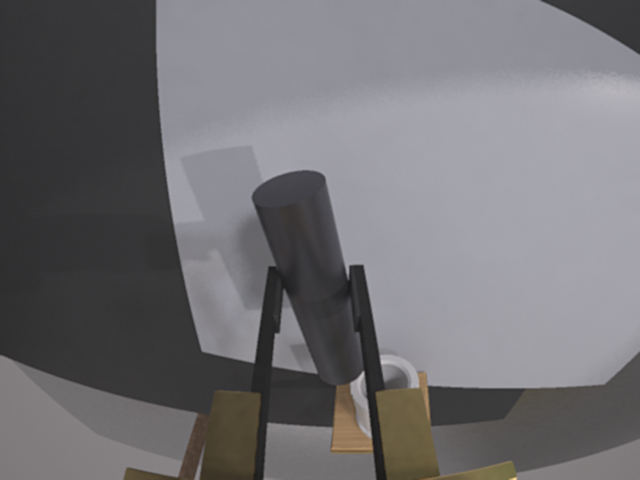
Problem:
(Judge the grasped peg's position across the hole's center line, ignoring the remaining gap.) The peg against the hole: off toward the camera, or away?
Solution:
toward the camera
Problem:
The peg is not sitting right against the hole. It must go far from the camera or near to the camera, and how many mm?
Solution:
Far from the camera, by 4.7 mm.
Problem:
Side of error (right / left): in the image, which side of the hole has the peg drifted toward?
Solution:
Left
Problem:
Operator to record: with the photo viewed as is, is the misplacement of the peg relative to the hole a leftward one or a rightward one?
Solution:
Leftward
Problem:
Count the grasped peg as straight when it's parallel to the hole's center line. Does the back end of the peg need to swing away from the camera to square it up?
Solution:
No
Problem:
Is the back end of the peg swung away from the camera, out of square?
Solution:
Yes
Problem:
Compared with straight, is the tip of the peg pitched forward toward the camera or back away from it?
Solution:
The tip is pitched forward toward the camera.
